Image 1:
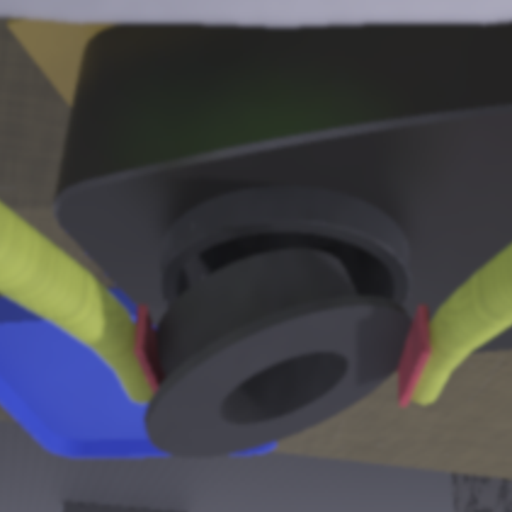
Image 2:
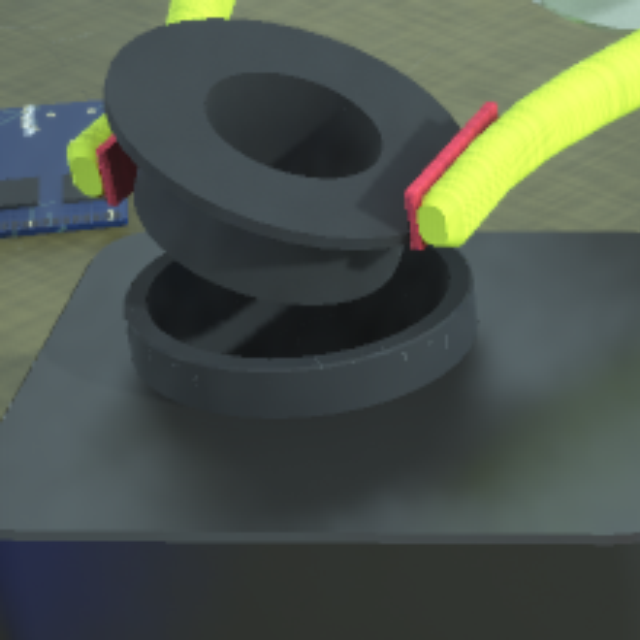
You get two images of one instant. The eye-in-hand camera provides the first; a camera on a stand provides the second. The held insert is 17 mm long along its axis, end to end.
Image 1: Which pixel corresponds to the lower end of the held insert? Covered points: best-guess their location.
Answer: (251, 313)

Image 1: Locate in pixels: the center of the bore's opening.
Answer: (285, 292)

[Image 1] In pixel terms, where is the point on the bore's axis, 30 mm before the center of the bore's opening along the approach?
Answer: (285, 435)

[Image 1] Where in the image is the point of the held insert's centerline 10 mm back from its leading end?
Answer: (270, 357)

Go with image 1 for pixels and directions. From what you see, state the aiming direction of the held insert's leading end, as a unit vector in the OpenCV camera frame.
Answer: [-0.37, -0.88, 0.29]

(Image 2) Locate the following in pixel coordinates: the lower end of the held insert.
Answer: (268, 221)

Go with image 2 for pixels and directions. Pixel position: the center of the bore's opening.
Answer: (299, 286)

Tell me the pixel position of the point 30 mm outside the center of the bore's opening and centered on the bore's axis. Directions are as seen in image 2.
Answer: (271, 92)

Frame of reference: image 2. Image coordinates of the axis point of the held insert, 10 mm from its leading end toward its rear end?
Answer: (283, 165)

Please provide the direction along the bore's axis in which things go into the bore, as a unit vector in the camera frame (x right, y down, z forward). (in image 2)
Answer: [-0.01, 0.81, 0.58]

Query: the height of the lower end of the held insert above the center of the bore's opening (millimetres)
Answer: 7

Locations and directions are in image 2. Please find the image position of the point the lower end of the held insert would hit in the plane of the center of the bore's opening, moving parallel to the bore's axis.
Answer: (275, 266)

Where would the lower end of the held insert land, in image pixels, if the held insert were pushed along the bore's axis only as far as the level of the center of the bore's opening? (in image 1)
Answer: (252, 280)

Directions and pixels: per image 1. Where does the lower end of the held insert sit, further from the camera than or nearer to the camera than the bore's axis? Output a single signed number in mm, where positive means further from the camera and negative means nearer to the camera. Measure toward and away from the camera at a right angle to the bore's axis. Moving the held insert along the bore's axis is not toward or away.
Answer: -5

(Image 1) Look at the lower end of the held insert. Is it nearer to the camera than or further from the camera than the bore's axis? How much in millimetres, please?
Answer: 5 mm nearer

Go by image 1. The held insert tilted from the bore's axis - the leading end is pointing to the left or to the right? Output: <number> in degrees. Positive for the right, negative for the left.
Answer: -21.6

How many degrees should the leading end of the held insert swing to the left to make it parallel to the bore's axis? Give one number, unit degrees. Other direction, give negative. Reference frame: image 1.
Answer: -21.6

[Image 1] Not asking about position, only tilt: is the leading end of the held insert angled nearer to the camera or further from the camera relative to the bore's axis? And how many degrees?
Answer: 0.9 degrees further
